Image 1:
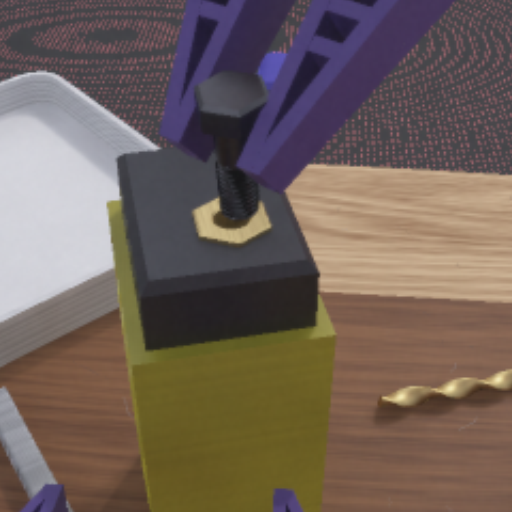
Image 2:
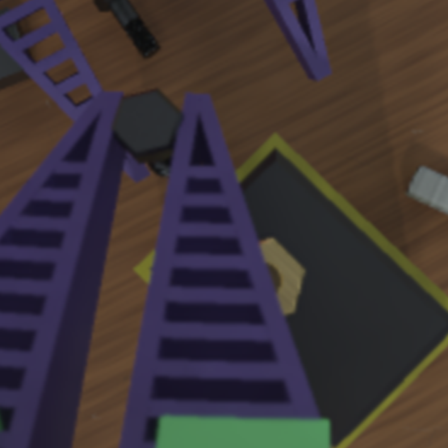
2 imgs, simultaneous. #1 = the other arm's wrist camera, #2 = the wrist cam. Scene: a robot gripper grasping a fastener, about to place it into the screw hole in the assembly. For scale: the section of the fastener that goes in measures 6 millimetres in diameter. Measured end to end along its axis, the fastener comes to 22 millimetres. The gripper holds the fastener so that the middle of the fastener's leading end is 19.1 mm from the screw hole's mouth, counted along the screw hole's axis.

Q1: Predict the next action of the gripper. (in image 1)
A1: Swing the fastener's tail end 2.7° right and 8.4° away from the camera, pivoting on its leading end. Move the fastener 1.3 mm left and 24.2 mm away from the camera. Then guide it straight in.

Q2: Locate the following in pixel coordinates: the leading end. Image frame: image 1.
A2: x=239, y=207

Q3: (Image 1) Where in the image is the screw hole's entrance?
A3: x=231, y=216

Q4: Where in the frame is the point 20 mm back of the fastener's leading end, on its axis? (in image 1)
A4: x=232, y=99

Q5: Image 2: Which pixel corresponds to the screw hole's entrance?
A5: x=261, y=281

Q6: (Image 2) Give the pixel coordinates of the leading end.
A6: x=165, y=159

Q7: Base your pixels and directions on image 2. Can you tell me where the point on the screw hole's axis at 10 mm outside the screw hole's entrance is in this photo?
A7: x=260, y=281

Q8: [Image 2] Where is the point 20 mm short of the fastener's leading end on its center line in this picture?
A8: x=147, y=124

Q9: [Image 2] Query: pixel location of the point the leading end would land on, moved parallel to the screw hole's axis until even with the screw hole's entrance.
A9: x=175, y=170

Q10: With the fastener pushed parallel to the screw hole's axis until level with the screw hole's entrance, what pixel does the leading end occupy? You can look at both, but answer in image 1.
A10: x=240, y=305
